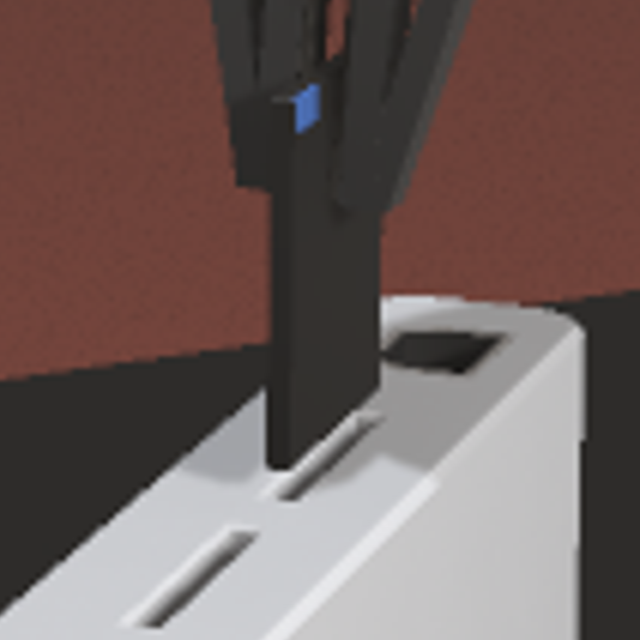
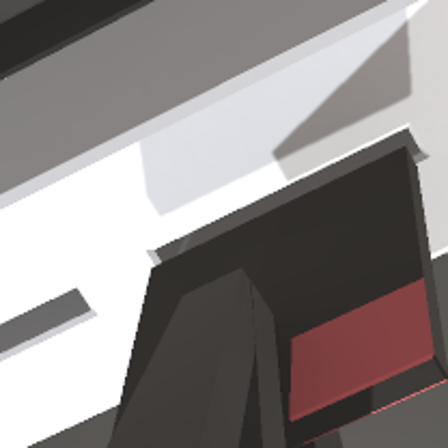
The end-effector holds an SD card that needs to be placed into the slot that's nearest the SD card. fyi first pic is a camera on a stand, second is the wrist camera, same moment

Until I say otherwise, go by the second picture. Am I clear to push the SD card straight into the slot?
Yes. It's lined up and straight, so slide it straight in.
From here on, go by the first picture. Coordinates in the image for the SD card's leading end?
(324, 430)
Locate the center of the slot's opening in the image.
(324, 454)
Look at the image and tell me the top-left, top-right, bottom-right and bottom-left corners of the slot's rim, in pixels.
(263, 495), (355, 411), (382, 414), (292, 499)
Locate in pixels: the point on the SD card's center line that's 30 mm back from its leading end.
(329, 88)
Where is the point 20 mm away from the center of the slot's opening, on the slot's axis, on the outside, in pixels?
(328, 228)
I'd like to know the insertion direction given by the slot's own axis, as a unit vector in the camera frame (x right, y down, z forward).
[-0.02, 0.97, 0.25]
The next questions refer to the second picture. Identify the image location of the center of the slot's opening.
(285, 204)
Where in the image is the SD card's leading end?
(282, 216)
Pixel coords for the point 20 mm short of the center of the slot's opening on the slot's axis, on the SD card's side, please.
(278, 326)
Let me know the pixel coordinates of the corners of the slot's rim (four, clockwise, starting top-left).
(153, 252), (407, 129), (421, 154), (168, 276)
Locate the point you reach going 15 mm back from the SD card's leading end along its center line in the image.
(276, 307)
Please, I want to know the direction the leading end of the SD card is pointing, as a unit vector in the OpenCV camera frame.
[0.04, -0.30, 0.95]
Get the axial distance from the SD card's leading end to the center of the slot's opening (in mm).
2.2 mm
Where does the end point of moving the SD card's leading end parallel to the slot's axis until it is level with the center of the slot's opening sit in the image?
(282, 205)
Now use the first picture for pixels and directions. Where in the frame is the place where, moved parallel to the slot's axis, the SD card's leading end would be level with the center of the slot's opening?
(323, 454)
